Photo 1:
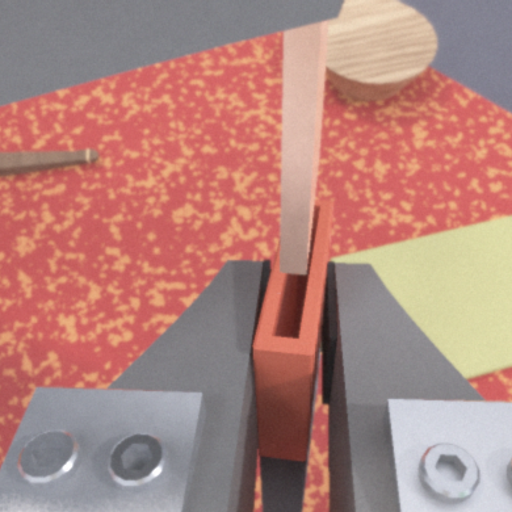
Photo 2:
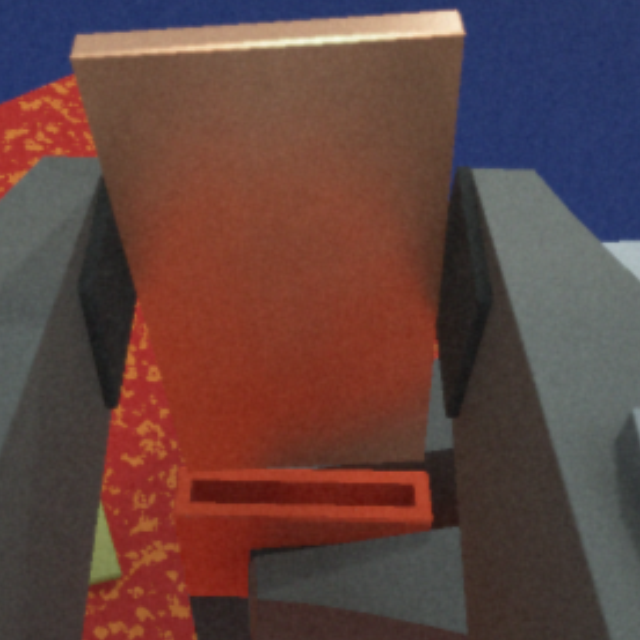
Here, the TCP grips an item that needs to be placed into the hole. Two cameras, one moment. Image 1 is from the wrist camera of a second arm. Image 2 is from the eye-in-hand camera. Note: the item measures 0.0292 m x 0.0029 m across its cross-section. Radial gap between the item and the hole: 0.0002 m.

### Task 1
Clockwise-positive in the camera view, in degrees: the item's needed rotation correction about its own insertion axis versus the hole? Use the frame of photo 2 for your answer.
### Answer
2°
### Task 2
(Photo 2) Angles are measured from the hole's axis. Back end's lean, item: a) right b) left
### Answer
b
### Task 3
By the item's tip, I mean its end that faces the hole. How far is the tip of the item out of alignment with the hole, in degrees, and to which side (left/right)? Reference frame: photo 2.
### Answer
4 degrees, right
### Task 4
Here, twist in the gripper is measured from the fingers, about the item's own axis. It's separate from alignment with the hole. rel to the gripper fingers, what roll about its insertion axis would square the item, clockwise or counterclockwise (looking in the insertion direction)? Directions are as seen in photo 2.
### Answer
clockwise
